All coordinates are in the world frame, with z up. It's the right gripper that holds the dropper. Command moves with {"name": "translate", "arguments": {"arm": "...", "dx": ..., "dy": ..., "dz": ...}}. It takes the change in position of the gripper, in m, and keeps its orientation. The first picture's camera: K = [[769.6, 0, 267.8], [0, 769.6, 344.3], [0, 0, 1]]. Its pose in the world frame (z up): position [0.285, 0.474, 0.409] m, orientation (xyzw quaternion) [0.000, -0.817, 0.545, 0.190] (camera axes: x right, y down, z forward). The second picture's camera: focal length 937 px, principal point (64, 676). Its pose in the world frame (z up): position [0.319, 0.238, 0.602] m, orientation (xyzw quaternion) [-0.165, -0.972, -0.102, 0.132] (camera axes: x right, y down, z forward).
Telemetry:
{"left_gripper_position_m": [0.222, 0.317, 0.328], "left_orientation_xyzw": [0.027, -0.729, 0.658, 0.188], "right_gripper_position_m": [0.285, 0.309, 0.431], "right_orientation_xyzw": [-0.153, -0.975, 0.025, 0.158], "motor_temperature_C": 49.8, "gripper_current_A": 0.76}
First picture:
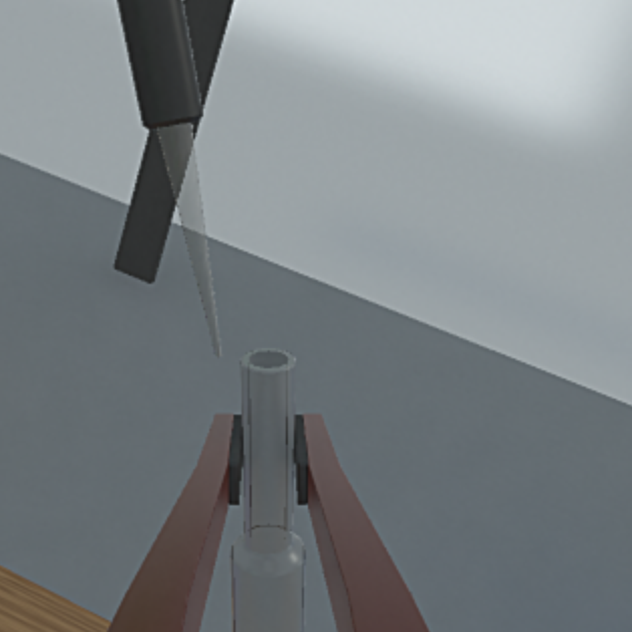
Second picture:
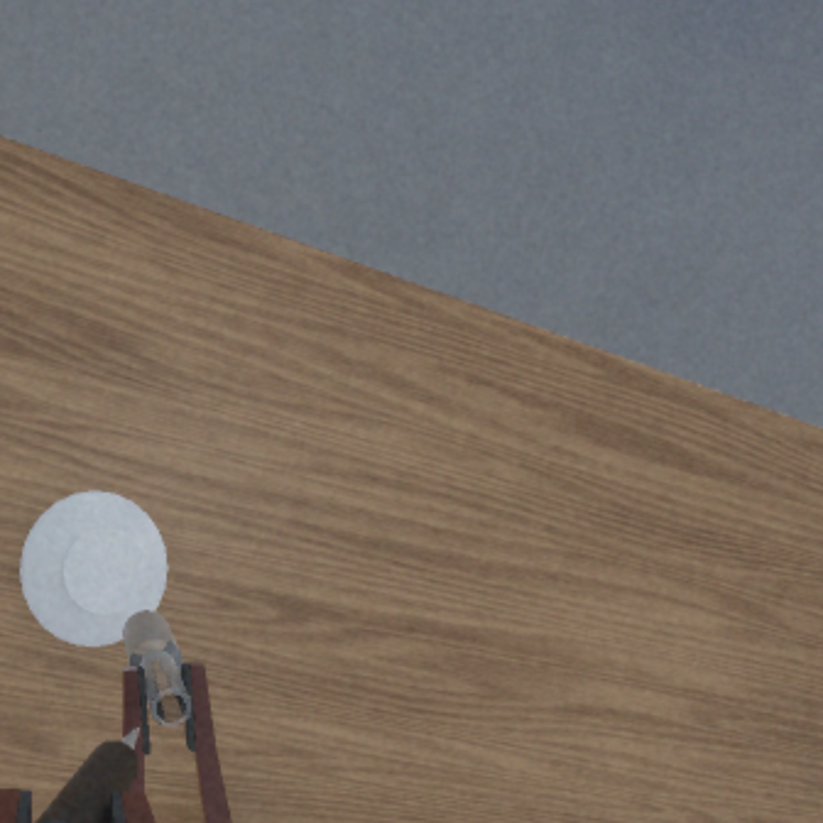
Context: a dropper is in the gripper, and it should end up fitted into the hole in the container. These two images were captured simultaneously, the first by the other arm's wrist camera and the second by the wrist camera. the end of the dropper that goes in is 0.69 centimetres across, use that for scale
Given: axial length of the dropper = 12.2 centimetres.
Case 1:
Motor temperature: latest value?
49.8 C
